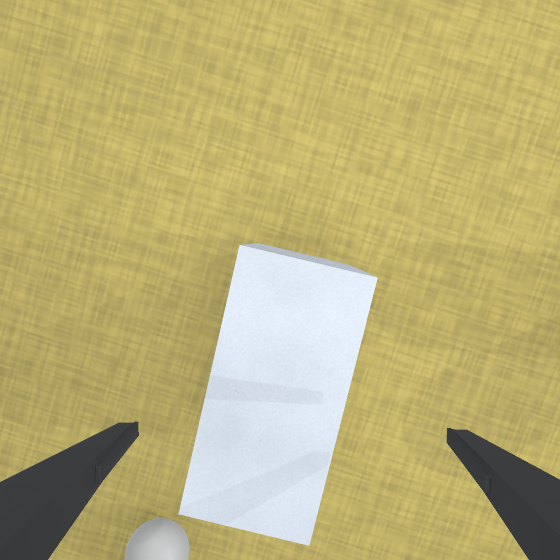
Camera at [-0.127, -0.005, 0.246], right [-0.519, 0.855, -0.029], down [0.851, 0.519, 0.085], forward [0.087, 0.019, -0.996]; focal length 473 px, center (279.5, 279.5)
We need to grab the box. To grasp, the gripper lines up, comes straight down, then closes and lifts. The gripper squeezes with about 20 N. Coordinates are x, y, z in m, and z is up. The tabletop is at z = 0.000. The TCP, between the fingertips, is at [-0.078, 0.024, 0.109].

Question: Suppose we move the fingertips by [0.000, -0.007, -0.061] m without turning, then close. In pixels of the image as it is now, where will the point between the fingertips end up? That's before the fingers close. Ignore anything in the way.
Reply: [278, 366]

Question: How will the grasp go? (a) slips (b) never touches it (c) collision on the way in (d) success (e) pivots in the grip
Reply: d

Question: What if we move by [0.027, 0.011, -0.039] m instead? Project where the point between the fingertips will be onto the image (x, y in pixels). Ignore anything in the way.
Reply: [279, 462]

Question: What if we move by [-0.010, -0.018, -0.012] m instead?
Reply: [258, 363]
